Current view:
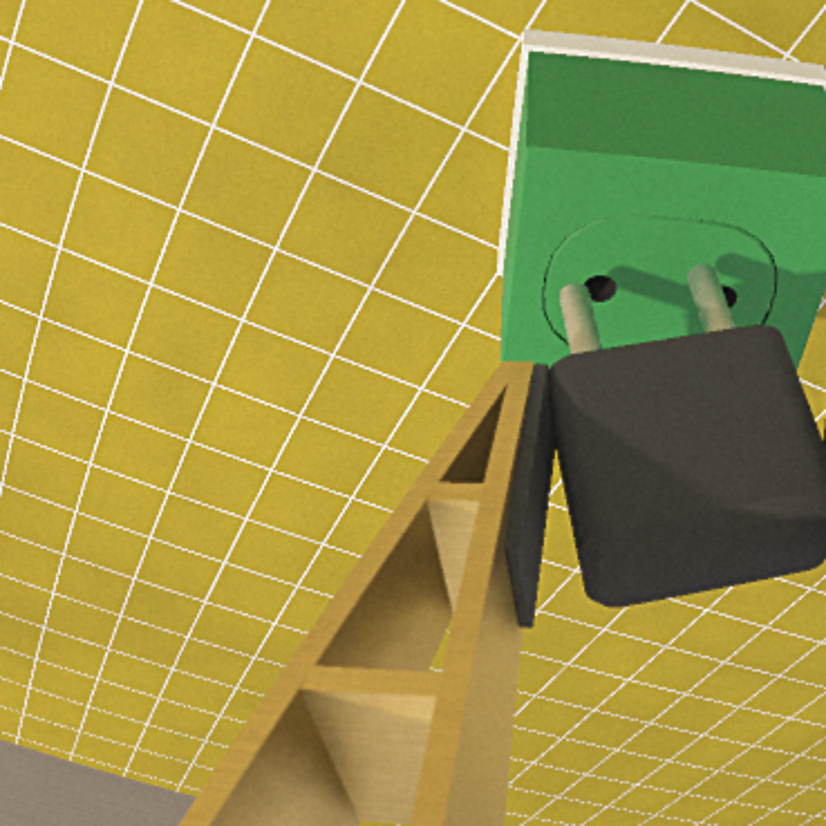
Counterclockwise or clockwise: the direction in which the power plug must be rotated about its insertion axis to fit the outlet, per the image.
clockwise
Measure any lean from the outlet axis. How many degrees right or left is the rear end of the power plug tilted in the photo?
7° right.
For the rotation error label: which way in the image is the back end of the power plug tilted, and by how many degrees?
Right, 7°
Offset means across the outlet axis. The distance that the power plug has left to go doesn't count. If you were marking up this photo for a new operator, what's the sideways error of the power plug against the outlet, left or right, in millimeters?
Left, 3.2 mm
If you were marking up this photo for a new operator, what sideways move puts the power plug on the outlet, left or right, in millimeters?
Right, 3.2 mm
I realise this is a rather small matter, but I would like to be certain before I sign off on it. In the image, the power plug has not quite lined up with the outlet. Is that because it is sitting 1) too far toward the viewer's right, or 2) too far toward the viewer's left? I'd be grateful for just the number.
2
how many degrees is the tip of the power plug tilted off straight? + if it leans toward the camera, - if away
+7°
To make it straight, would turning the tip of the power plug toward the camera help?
No
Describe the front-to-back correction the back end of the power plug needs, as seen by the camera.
Leaning toward the camera
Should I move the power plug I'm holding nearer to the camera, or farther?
I should move it farther.
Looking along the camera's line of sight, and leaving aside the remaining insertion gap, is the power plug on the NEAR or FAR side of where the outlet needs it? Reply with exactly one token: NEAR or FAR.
NEAR
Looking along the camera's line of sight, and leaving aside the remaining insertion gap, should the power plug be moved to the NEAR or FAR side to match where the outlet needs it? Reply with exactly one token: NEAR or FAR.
FAR
